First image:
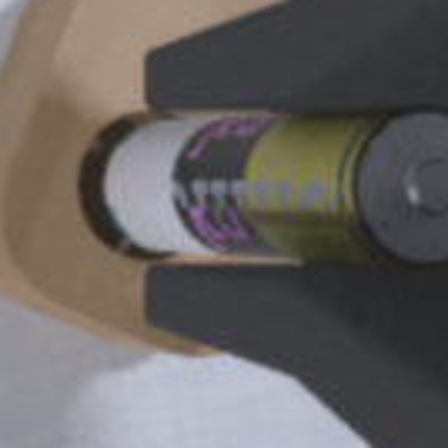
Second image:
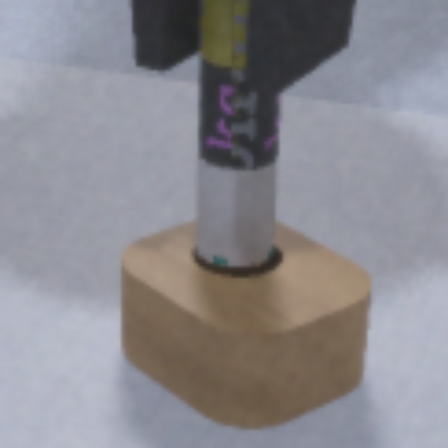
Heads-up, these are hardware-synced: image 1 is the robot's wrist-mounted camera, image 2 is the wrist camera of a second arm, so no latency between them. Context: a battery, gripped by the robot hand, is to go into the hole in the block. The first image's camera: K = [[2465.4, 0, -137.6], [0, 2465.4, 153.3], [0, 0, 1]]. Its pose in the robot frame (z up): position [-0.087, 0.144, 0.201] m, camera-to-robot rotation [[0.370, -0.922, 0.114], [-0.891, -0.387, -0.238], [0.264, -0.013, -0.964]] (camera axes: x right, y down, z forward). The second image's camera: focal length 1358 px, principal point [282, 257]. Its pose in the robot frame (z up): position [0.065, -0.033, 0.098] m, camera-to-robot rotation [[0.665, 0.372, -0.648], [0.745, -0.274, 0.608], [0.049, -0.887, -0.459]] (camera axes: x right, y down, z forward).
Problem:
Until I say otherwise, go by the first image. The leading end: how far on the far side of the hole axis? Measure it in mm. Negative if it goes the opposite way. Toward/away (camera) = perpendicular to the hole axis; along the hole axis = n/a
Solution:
+1
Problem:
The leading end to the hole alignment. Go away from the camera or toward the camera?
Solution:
toward
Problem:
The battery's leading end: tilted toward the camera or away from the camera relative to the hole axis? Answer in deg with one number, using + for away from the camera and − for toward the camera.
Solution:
0.0
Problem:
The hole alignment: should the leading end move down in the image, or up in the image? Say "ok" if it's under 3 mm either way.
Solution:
ok
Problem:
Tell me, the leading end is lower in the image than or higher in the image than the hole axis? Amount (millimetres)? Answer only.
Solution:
0 mm
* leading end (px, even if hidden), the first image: [164, 185]
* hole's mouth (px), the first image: [148, 185]
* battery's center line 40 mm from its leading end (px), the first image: [398, 187]
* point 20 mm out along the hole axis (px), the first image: [251, 185]
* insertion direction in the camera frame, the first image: [-0.26, 0.01, 0.96]
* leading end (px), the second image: [234, 250]
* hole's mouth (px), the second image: [237, 255]
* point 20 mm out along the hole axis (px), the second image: [242, 115]
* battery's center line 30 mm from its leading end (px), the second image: [241, 34]
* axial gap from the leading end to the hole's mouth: 1 mm
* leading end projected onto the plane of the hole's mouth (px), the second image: [234, 258]
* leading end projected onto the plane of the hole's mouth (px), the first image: [159, 185]
